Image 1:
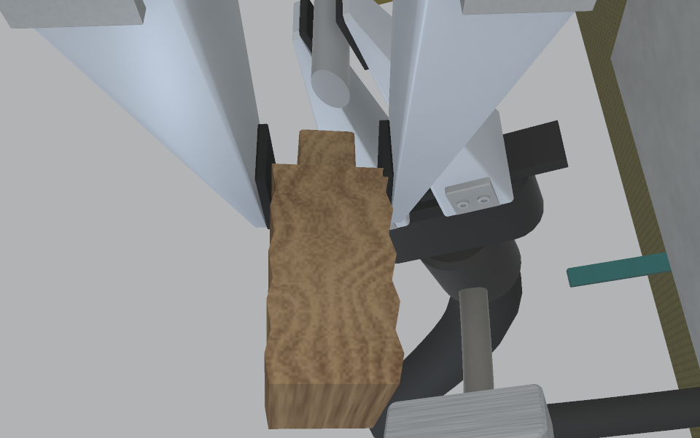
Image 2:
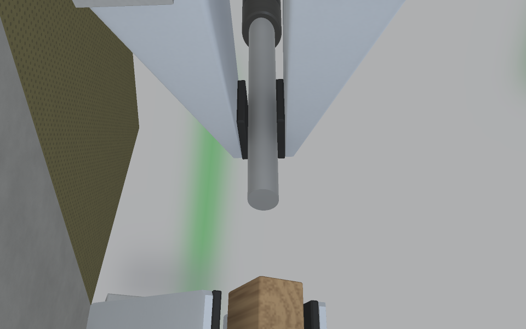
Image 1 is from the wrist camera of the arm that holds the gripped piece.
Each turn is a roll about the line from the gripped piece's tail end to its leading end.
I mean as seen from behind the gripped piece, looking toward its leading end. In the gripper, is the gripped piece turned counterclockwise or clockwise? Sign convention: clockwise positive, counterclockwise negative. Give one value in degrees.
7
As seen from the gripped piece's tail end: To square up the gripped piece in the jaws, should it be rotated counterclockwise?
yes
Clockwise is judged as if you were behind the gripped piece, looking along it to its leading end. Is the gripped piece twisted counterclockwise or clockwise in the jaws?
clockwise
